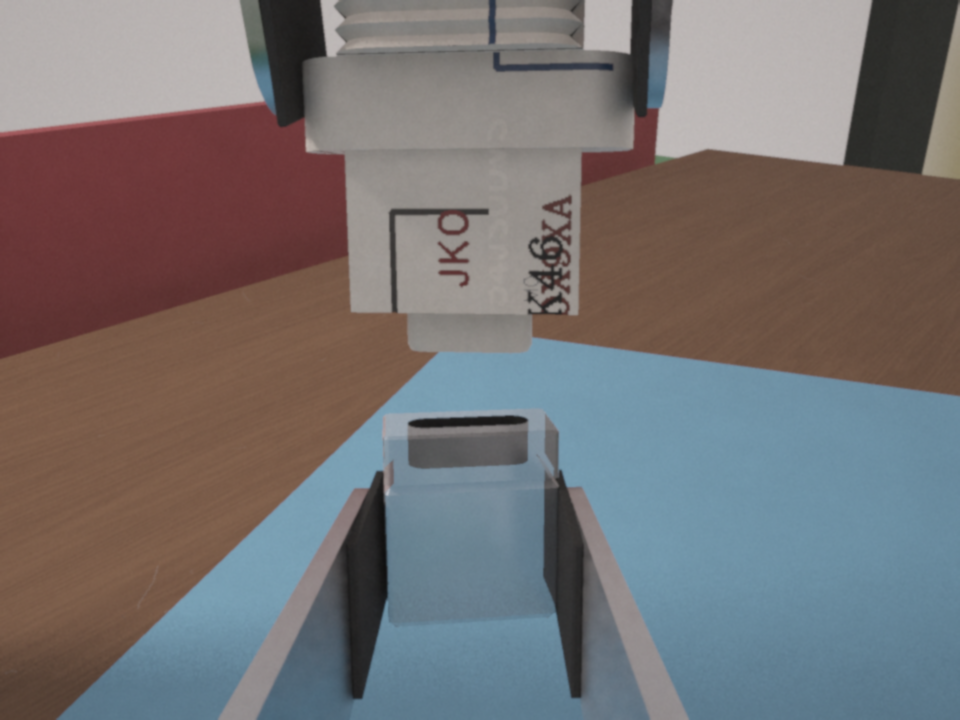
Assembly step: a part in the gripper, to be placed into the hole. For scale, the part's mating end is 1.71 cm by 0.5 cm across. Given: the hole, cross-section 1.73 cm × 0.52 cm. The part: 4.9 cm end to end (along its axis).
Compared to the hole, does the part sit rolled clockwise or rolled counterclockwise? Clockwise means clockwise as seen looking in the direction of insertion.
Clockwise
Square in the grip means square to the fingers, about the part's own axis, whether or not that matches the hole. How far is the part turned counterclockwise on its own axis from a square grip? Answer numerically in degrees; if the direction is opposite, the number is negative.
0
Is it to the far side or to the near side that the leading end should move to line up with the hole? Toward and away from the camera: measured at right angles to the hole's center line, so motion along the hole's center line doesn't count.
Far side
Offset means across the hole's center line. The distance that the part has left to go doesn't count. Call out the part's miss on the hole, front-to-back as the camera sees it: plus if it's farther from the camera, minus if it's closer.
-2 mm
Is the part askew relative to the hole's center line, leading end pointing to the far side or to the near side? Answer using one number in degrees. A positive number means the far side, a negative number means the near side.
0
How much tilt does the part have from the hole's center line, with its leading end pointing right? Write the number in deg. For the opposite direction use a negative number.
0
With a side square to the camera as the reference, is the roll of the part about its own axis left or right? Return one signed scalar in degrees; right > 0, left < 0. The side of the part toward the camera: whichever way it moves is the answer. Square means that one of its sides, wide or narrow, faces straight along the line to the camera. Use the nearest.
-8
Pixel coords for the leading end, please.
[469, 349]
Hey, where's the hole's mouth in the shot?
[468, 421]
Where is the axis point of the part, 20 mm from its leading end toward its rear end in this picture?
[468, 200]
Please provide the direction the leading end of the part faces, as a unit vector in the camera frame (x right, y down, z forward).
[0.01, 0.98, 0.21]
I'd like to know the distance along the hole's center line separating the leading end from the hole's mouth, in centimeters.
1.1
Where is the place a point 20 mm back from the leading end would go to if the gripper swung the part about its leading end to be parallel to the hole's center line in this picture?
[468, 200]
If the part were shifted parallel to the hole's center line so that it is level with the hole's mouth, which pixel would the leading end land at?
[470, 425]
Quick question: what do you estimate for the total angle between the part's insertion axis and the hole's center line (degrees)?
0
